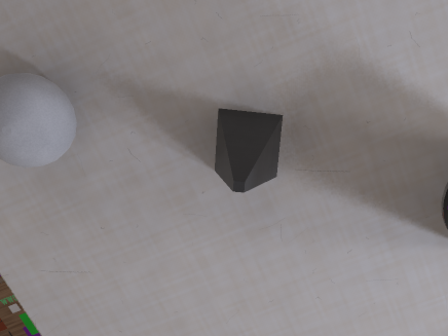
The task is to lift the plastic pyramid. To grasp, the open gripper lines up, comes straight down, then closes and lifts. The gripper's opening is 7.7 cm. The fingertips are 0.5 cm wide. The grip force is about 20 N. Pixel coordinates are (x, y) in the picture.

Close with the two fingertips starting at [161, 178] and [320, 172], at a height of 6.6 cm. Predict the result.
It's held firmly, and lifts cleanly.
